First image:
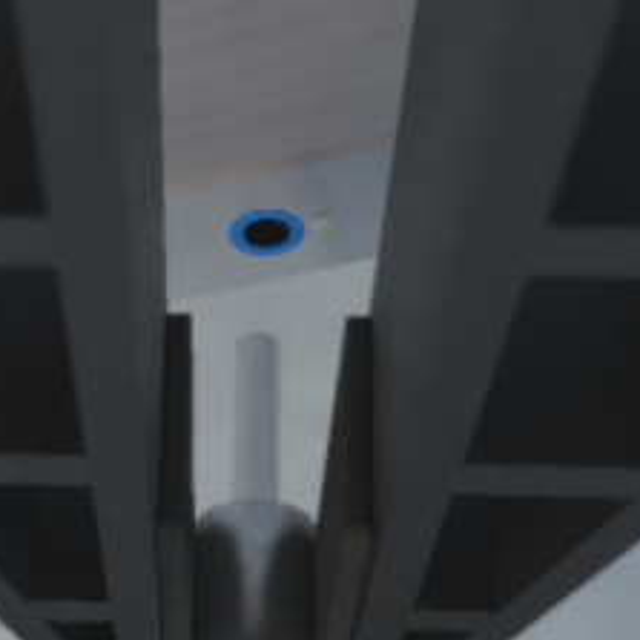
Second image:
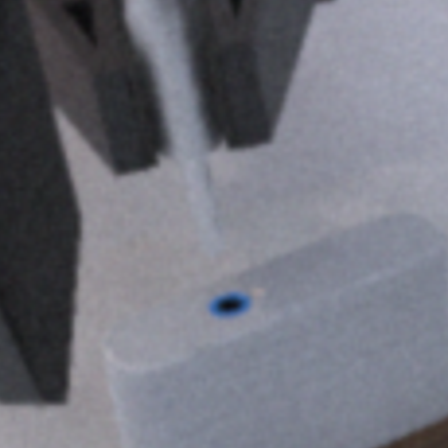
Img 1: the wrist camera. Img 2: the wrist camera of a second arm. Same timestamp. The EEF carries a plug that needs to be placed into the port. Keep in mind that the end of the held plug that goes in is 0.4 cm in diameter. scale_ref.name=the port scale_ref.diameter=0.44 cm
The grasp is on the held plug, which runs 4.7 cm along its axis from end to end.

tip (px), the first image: (258, 340)
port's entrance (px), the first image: (266, 232)
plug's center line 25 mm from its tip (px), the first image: (253, 605)
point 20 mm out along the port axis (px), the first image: (270, 437)
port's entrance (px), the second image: (229, 305)
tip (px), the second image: (214, 251)
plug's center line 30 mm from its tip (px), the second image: (173, 67)
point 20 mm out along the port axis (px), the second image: (209, 192)
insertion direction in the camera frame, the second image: [0.14, 0.79, 0.60]
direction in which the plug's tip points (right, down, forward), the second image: [0.17, 0.80, 0.58]
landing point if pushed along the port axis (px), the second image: (224, 308)
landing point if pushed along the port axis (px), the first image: (257, 237)
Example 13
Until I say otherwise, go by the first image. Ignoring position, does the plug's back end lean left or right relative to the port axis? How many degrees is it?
left, 1.8°
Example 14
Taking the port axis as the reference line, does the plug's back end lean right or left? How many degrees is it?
left, 1.8°
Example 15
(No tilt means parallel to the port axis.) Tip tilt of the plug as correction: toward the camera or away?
As correction, the tip should be tilted 2.0° toward the camera.
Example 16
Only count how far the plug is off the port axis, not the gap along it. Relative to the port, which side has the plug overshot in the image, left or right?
Left
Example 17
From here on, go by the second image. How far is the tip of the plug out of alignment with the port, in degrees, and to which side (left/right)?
2.0 degrees, right
